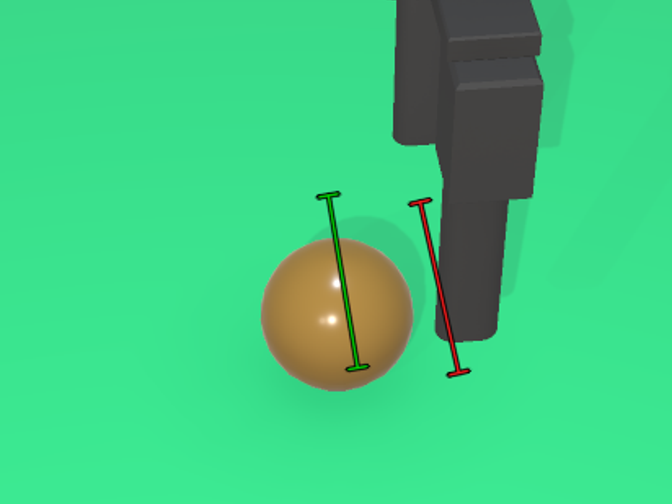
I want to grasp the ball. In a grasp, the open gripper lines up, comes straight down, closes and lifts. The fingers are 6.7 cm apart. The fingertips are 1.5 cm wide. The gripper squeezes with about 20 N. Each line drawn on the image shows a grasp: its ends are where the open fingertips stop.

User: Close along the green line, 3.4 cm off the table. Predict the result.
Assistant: It slips out of the fingers as they lift.
